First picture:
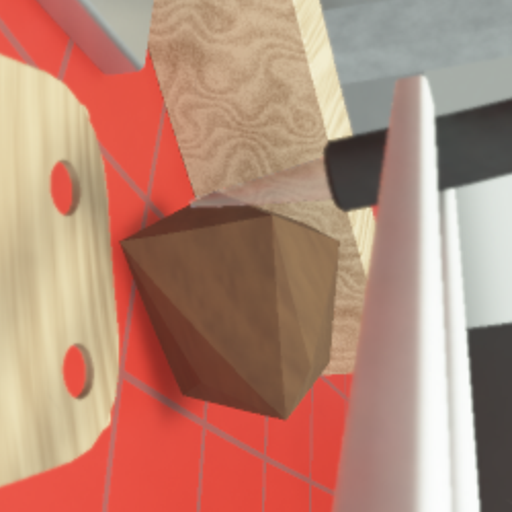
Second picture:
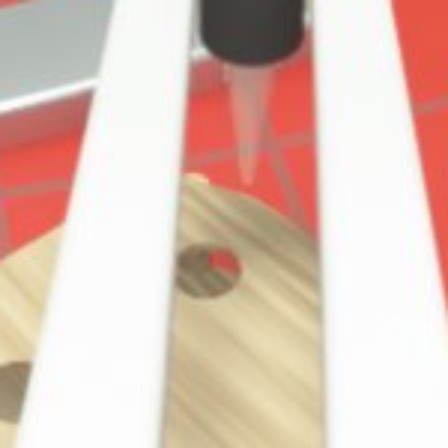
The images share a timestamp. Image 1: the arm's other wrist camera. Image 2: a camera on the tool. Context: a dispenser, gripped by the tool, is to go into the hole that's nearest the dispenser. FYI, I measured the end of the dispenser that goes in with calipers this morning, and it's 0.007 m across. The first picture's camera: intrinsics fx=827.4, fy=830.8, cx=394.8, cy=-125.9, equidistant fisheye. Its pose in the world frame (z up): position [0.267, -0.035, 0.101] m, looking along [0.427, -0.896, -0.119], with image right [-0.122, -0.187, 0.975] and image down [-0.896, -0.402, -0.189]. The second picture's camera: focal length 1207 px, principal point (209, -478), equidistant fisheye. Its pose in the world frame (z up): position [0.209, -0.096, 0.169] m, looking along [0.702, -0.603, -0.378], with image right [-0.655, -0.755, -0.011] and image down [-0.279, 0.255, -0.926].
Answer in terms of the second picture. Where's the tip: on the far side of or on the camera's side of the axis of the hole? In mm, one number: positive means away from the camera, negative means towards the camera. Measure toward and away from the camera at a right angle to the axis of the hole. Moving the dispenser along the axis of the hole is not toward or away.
0.3
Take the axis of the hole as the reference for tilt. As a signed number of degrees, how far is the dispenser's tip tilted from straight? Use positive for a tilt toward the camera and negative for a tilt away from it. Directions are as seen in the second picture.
+7.4°
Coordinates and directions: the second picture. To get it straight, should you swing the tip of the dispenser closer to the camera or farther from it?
farther
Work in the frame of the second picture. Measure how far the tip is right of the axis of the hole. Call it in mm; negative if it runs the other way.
5.4
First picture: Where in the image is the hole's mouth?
(65, 188)
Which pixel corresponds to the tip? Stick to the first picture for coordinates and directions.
(191, 203)
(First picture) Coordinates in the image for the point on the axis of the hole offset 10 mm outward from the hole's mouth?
(117, 185)
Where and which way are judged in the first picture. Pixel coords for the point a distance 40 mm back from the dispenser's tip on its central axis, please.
(438, 154)
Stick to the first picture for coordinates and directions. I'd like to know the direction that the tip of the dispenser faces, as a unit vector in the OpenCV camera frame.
[-0.97, 0.23, 0.00]
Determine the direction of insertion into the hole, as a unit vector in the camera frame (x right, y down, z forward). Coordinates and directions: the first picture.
[-0.97, 0.19, 0.12]
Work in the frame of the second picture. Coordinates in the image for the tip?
(247, 180)
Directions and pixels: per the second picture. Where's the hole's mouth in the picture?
(205, 270)
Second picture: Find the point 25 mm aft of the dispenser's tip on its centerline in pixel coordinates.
(251, 27)
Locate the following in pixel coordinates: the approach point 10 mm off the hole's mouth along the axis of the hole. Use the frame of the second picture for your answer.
(204, 231)
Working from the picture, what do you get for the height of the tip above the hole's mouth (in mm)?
20.9 mm
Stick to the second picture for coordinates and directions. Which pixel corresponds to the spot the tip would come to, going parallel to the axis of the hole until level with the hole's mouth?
(246, 268)
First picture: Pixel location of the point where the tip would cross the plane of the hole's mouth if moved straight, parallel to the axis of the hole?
(79, 209)
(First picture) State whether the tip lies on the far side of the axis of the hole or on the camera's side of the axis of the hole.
far side
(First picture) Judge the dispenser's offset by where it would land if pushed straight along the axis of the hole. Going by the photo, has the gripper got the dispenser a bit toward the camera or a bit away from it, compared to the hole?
A bit away from the camera, 3.9 mm.
